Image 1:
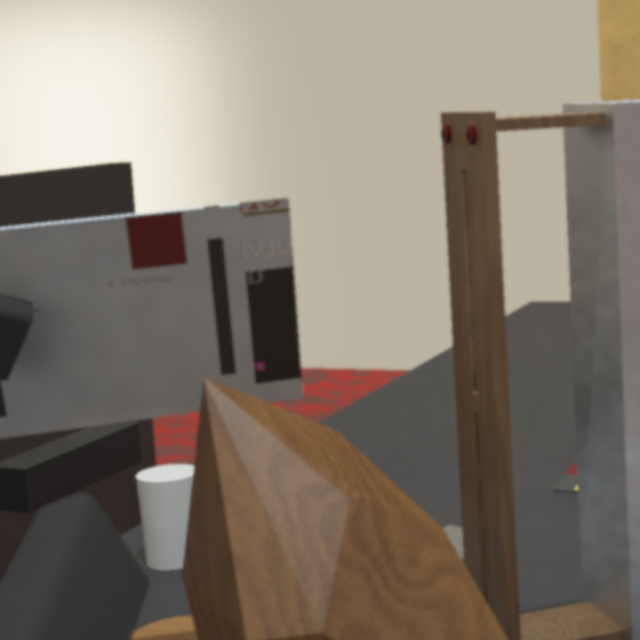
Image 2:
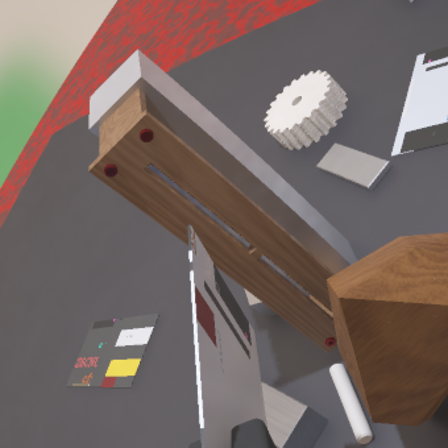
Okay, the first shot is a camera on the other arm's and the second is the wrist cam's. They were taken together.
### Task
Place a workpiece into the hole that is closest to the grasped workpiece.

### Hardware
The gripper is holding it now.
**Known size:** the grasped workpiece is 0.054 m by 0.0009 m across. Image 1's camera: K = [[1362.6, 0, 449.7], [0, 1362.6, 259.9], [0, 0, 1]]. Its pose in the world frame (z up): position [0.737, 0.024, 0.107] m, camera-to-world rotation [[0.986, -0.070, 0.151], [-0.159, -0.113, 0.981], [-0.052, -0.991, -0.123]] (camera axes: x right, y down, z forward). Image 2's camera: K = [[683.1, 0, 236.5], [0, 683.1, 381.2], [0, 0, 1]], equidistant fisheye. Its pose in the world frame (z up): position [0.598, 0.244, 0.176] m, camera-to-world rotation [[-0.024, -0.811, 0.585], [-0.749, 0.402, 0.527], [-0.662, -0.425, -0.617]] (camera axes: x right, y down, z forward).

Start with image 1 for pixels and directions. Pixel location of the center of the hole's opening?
[468, 283]

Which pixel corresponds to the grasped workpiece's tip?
[296, 301]

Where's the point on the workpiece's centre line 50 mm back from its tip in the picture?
[80, 327]

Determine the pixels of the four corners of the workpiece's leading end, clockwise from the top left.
[289, 202], [289, 204], [303, 393], [302, 391]

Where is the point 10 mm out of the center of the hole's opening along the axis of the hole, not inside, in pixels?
[431, 286]

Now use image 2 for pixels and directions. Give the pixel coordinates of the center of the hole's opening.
[203, 210]

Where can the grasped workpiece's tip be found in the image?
[223, 282]

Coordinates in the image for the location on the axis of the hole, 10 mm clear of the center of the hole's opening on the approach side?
[206, 225]

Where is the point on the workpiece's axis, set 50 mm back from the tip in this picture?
[237, 413]

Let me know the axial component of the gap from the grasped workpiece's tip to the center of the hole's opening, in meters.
0.044 m

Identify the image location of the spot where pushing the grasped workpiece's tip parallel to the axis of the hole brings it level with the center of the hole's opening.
[205, 208]

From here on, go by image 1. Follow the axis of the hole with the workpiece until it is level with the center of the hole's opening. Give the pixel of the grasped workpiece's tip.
[470, 283]

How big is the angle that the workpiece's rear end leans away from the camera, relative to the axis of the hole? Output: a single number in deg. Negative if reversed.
8.0

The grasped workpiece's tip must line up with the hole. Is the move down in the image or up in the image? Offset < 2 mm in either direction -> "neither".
neither

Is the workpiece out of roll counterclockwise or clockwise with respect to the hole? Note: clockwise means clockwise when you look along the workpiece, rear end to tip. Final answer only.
clockwise

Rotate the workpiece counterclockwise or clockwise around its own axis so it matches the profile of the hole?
counterclockwise

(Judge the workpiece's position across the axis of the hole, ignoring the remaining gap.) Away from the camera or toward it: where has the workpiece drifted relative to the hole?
Toward it

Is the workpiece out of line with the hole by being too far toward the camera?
Yes
